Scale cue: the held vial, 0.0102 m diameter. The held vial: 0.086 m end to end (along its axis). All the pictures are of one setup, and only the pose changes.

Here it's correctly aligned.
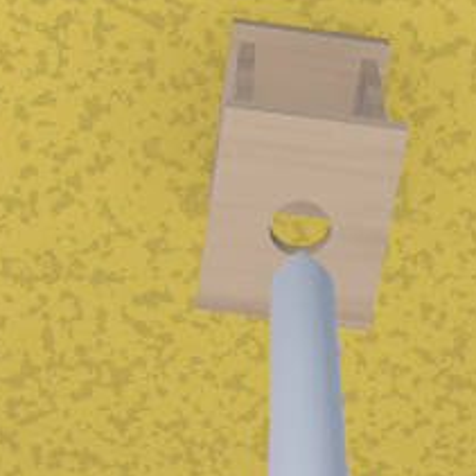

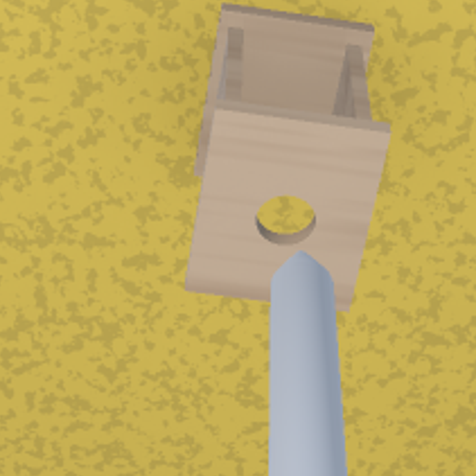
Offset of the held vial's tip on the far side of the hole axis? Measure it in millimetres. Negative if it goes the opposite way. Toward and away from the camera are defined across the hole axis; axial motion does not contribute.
-6
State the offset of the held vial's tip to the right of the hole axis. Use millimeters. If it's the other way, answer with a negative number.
2
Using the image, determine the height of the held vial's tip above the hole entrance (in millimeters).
19 mm

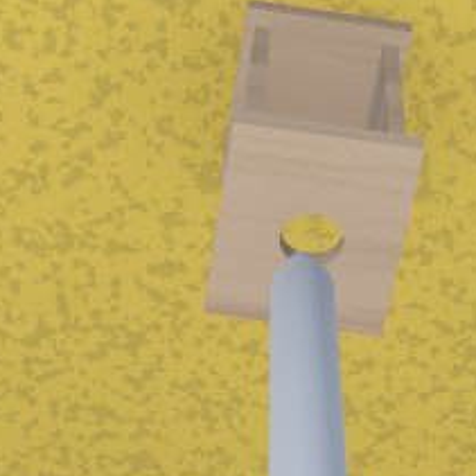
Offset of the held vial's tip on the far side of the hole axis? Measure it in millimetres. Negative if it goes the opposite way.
2
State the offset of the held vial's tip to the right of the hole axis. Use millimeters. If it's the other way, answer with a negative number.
-2
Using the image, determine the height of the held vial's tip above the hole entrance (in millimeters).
2 mm

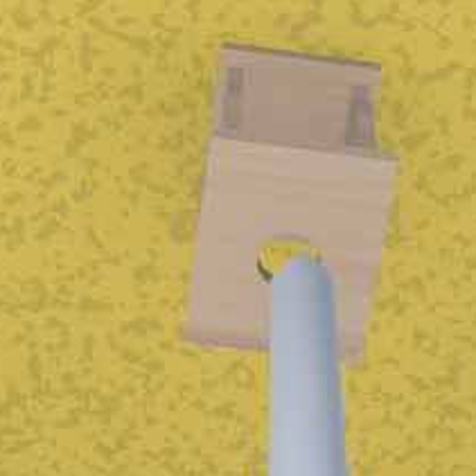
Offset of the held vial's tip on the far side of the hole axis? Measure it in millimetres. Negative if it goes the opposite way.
-3
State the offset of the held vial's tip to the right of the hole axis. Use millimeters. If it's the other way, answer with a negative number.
2
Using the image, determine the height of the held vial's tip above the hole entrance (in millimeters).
3 mm

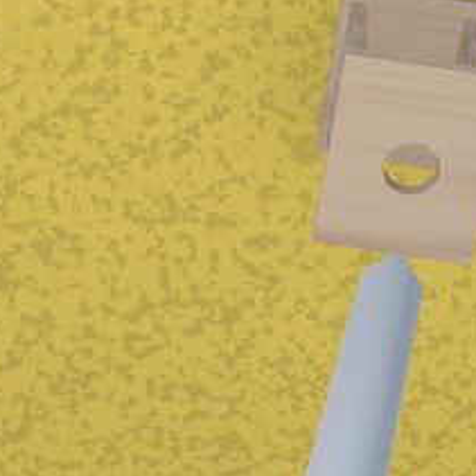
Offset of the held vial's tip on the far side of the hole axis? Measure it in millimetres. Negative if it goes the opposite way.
0
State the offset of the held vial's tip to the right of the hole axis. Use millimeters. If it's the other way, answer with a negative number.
-4
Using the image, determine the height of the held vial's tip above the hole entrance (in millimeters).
33 mm
